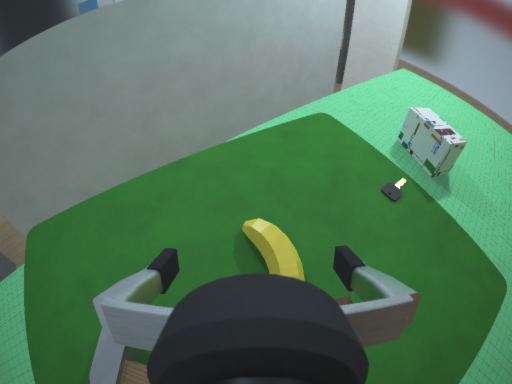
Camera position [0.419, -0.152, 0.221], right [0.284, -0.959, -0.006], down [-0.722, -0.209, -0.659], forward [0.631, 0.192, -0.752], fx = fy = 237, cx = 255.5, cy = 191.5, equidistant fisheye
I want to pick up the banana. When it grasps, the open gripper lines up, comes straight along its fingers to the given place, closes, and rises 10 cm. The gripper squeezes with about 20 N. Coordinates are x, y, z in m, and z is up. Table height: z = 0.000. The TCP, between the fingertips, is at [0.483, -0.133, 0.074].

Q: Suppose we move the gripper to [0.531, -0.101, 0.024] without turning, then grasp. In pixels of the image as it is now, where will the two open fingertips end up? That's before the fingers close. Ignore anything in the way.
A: [185, 231] and [294, 230]

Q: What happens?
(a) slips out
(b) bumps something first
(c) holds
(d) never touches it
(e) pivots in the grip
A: a

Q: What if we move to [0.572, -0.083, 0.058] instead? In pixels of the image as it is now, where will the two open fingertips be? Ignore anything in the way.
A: [180, 175] and [288, 173]

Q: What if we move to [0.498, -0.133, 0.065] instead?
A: [190, 248] and [333, 246]

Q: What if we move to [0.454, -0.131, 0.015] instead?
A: [183, 315] and [307, 315]
